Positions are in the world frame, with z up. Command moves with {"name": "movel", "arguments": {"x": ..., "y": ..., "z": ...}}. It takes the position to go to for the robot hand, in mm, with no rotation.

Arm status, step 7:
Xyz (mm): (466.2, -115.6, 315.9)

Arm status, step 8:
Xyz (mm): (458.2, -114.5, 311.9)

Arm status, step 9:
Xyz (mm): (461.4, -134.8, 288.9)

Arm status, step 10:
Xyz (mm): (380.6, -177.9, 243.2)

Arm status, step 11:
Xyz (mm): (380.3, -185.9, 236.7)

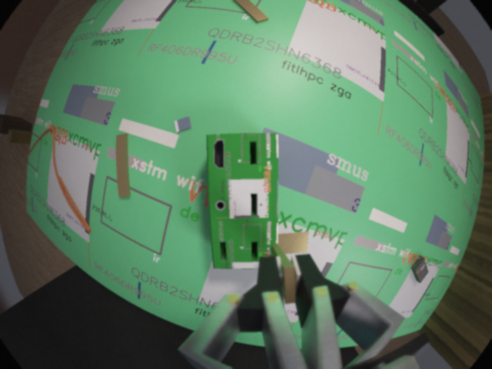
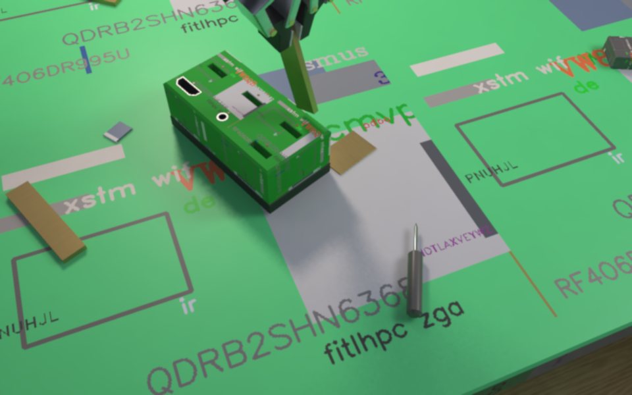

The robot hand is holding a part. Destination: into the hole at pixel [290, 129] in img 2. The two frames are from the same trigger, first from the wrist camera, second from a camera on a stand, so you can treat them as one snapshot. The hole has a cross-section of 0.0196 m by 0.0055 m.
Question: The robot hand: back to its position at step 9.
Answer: {"name": "movel", "arguments": {"x": 461.4, "y": -134.8, "z": 288.9}}
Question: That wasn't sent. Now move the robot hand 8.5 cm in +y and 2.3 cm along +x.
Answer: {"name": "movel", "arguments": {"x": 403.3, "y": -100.9, "z": 236.7}}
